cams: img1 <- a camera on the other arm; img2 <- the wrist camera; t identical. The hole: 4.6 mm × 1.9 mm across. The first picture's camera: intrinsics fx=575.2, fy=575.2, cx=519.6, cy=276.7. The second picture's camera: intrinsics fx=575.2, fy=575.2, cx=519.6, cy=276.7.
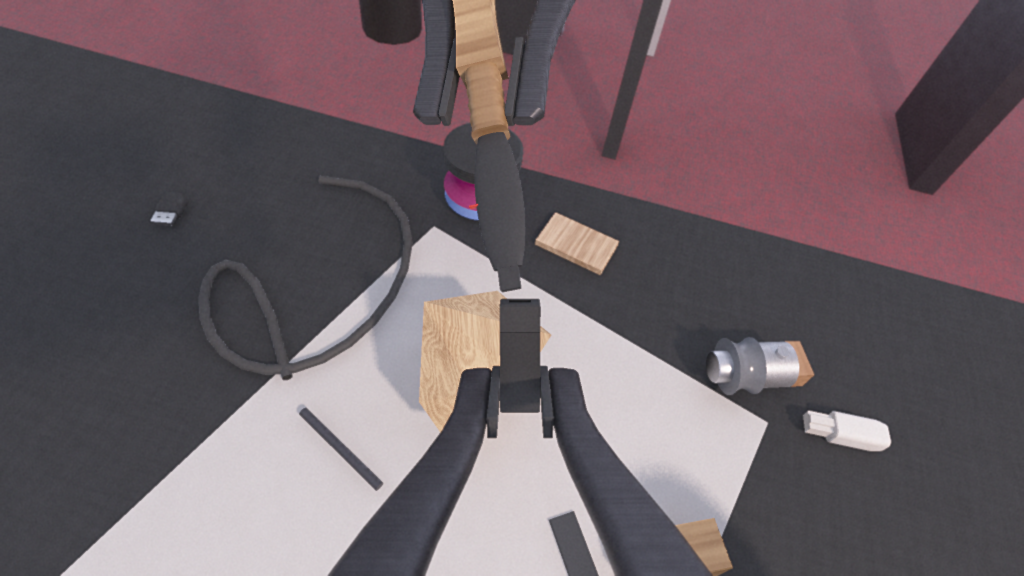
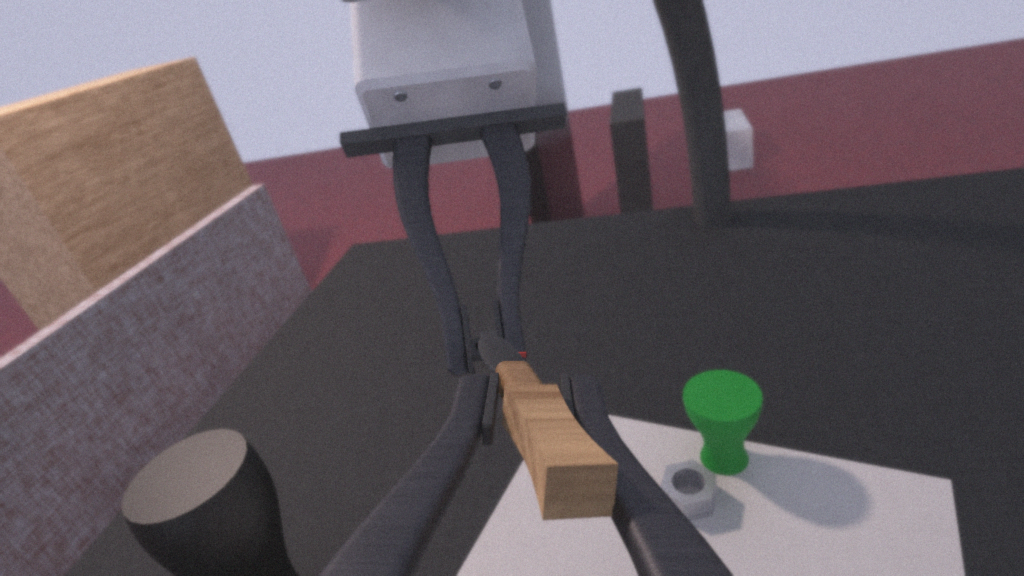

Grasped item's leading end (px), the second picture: [488, 334]
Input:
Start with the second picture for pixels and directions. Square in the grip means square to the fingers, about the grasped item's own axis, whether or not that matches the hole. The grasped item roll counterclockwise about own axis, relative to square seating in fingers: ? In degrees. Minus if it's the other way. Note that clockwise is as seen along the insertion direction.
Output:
-4
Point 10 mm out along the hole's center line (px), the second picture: [481, 336]
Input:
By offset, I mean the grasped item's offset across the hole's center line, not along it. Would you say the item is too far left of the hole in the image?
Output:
No
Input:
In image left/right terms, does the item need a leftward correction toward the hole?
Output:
Yes
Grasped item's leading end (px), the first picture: [510, 289]
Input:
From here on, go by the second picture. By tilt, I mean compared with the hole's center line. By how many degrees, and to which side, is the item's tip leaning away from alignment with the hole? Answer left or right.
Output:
5 degrees, left
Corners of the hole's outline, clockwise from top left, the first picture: [509, 300], [531, 300], [531, 302], [508, 302]
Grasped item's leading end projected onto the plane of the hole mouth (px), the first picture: [510, 304]
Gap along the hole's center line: 0.31 cm
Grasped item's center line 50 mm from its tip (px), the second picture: [525, 397]
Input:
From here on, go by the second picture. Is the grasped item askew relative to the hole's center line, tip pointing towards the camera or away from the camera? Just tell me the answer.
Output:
Away
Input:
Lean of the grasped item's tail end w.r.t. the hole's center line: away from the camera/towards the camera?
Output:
Towards
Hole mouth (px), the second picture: [483, 345]
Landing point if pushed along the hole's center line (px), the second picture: [488, 336]
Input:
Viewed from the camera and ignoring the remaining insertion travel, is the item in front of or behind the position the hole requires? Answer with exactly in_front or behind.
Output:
behind
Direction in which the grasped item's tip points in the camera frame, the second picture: [-0.21, -0.16, 0.96]
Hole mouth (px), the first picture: [520, 301]
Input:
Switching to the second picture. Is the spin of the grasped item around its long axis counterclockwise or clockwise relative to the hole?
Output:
Clockwise
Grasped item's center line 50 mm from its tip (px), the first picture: [484, 87]
